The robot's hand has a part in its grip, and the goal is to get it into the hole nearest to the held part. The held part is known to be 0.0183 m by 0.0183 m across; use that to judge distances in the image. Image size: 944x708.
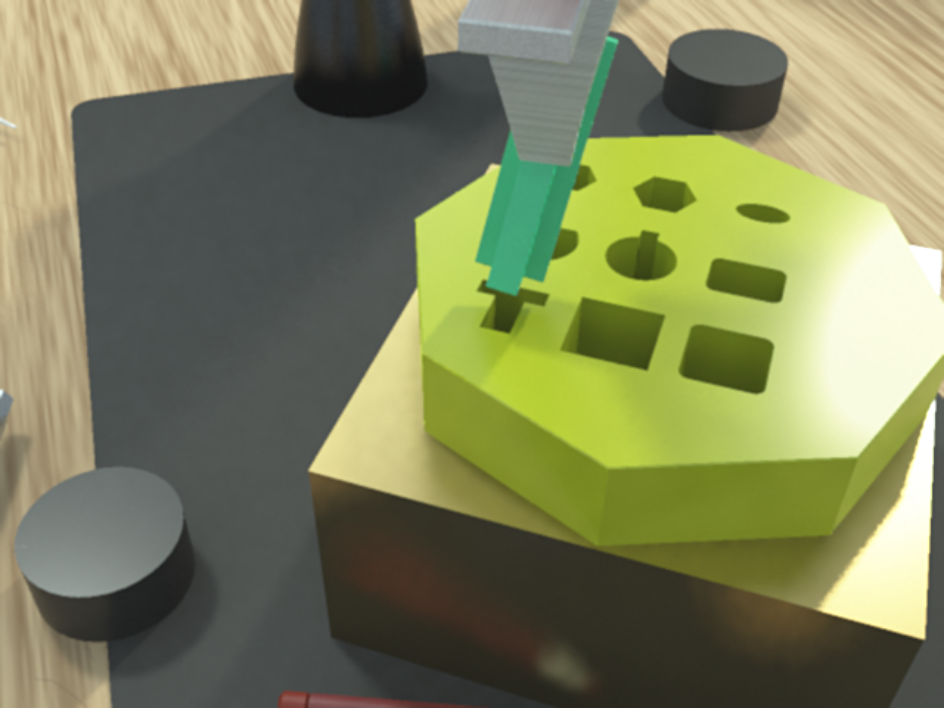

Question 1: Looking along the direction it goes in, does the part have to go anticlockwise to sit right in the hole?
No

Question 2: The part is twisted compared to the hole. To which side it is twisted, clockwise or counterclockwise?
Counterclockwise

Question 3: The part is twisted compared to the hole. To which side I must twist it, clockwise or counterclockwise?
Clockwise

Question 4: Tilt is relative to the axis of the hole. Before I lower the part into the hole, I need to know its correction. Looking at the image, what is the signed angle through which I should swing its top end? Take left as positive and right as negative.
13°

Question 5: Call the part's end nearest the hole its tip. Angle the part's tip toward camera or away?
away
